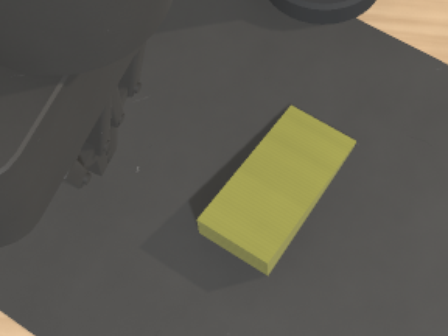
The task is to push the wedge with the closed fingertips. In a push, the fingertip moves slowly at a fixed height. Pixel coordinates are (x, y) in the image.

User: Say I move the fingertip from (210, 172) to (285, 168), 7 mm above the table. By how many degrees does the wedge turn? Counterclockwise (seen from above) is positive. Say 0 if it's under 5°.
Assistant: -21

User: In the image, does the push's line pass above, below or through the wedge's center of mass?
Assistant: Above it

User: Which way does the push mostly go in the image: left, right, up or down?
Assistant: right
